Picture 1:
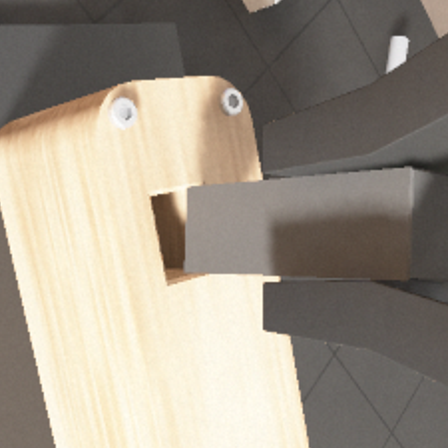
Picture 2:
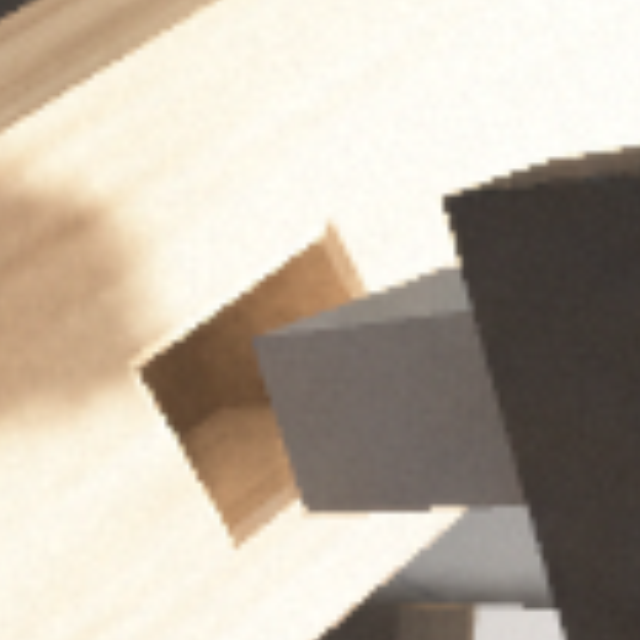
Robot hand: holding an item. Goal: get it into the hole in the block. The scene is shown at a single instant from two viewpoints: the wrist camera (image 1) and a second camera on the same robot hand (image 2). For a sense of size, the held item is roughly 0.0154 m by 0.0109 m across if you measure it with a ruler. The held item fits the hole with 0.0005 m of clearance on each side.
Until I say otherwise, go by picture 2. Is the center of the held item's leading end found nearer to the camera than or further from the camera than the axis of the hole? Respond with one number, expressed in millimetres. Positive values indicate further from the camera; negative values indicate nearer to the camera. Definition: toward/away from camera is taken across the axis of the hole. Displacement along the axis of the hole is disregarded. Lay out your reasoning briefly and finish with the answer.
Picture 2: leading end at (371, 388), hole at (282, 381)
Picture 1: leading end at (208, 231), hole at (186, 232)
Let g be the gap along the axis, d the offset away from picture 2's camera, and s the offset downward in picture 2
s ≈ 0.9 mm
In picture 2 it looks 5.2 mm out along the axis: 0.58 g + 0.81 d = 5.2
In picture 1 it looks 4.1 mm out along the axis: 0.59 g - 0.29 d - 0.75 s = 4.1
Solving: g = 8.3 mm, d = 0.5 mm
Final answer: 0.5
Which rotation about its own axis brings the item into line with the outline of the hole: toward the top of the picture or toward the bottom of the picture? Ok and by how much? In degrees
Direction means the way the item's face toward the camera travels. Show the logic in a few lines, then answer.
Across its leading end, its midline runs from (345, 302) to (397, 474)
Matched to the hole, that would run from (330, 310) to (411, 464)
So it's rolled about 14° toward the top of the picture
Final answer: down, 14°
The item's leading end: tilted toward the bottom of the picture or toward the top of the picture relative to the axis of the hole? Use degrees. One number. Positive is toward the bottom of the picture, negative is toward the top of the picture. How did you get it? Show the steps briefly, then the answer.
Leading end at (371, 388)
10 mm back along its center line: (483, 377)
If it were straight, that would be at (479, 380)
The difference has a component of 2.7 px toward the top of the picture
At about 17.43 px/mm, that's 2.7 / 17.43 = 0.2 mm
Its rear end leans asin(0.2 / 10) = 1° that way, so its leading end points toward the bottom of the picture
Final answer: 1
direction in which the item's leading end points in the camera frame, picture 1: [-0.70, -0.04, 0.71]
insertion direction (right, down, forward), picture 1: [-0.70, -0.01, 0.72]
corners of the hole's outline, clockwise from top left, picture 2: (142, 368), (327, 235), (410, 394), (236, 532)
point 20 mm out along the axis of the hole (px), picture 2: (492, 364)
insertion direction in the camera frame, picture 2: [-0.70, 0.00, 0.72]
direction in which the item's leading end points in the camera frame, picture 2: [-0.72, 0.02, 0.69]
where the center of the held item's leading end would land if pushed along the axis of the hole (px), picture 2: (289, 395)
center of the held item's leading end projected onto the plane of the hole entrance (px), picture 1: (181, 233)
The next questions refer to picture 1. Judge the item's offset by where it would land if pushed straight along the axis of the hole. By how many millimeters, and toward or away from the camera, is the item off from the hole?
1.0 mm toward the camera.
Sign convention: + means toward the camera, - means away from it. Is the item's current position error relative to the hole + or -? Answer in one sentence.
The error is +.
